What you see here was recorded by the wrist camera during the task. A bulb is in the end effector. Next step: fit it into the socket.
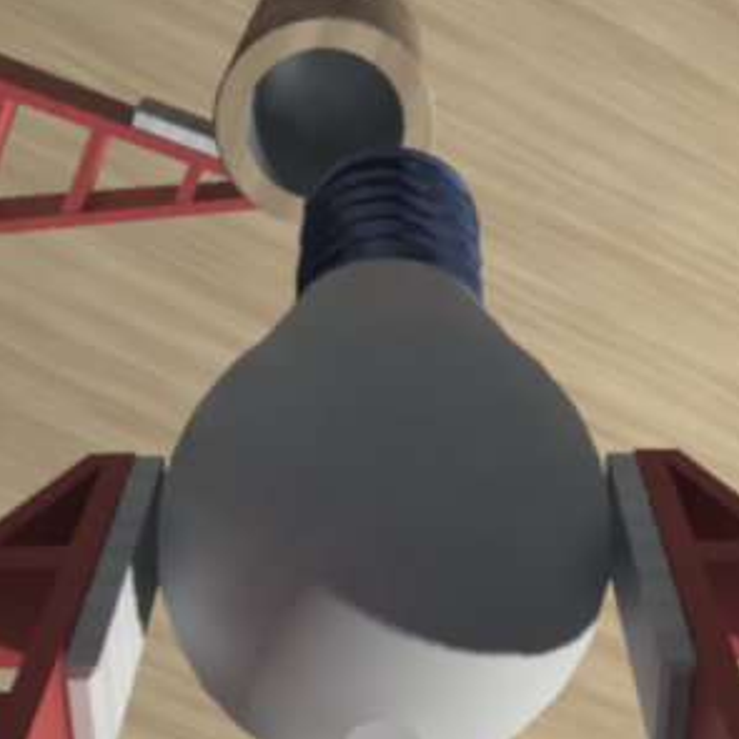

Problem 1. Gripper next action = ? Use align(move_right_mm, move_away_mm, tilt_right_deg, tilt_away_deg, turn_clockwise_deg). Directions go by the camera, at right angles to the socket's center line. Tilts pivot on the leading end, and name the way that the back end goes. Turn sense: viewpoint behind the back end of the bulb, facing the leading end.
align(-6.9, -3.3, 1, -18, 0)
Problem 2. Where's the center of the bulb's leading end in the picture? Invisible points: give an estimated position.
(390, 213)
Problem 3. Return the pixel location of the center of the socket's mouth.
(325, 125)
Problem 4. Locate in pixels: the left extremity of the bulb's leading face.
(310, 210)
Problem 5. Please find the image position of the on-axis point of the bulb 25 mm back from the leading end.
(387, 405)
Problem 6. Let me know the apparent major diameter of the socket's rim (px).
161 px
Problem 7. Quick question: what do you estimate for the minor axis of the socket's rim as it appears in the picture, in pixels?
153 px
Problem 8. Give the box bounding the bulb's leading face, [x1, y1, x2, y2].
[310, 147, 470, 274]
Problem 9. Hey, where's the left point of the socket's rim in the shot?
(244, 123)
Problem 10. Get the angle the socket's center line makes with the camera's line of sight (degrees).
15.9 degrees
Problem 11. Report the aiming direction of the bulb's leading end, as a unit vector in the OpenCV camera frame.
[-0.02, -0.57, 0.82]
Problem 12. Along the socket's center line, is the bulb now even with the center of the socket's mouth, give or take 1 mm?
no
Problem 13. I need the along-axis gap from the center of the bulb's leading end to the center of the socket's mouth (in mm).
19 mm
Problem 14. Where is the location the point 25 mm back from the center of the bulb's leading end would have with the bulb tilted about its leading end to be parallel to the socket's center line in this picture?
(396, 324)
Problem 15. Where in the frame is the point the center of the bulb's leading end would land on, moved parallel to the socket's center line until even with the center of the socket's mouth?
(387, 156)
